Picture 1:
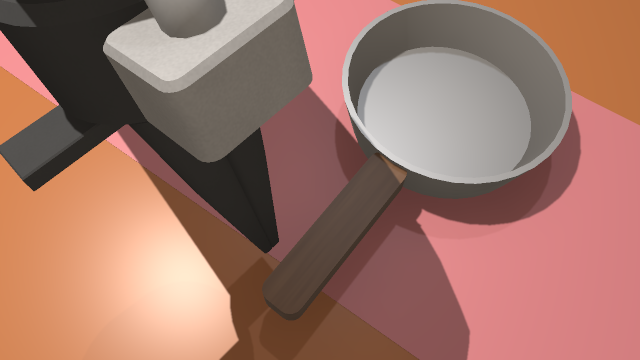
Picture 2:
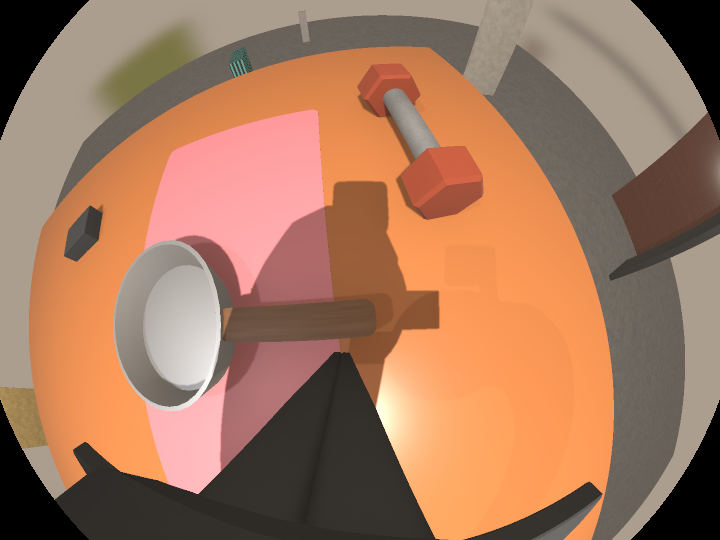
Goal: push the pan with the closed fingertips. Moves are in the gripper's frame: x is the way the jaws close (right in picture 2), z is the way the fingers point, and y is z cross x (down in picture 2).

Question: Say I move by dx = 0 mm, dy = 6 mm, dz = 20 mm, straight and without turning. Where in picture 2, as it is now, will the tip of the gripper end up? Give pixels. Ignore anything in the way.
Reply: (344, 355)

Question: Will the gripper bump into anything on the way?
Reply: No.
